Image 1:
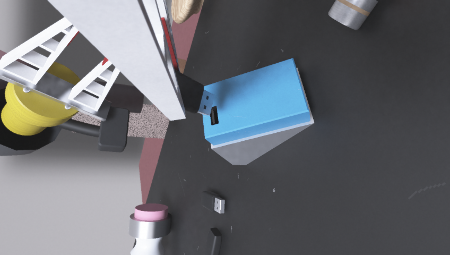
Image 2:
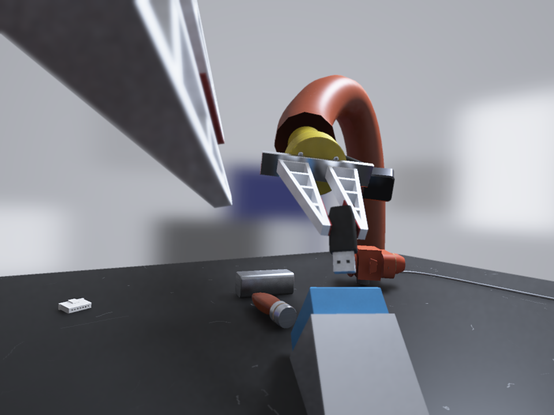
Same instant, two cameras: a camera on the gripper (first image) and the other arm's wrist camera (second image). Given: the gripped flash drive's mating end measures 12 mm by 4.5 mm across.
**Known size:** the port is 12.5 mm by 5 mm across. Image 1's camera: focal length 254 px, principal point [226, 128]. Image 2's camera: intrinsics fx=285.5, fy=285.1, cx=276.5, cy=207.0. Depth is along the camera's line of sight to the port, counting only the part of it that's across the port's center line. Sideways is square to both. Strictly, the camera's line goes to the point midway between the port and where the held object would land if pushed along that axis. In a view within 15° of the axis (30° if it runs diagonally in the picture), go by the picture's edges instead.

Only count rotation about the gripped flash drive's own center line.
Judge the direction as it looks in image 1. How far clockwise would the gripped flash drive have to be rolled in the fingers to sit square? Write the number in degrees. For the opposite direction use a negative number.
-28
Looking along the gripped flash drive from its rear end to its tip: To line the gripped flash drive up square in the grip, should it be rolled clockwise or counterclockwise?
Counterclockwise
